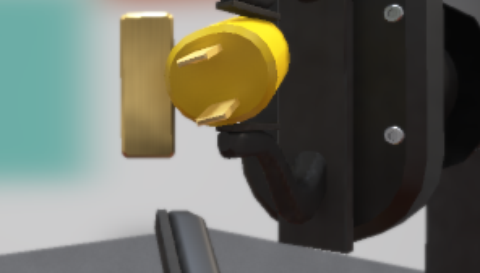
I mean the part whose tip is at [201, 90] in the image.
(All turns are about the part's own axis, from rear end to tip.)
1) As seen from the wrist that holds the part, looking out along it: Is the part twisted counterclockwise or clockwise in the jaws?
clockwise
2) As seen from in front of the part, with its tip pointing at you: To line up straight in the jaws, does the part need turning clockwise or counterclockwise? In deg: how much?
clockwise, 15°
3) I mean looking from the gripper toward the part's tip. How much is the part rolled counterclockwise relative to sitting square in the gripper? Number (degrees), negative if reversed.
-15
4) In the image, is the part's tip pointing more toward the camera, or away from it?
toward
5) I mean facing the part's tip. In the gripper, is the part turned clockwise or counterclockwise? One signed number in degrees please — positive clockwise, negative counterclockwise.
-15
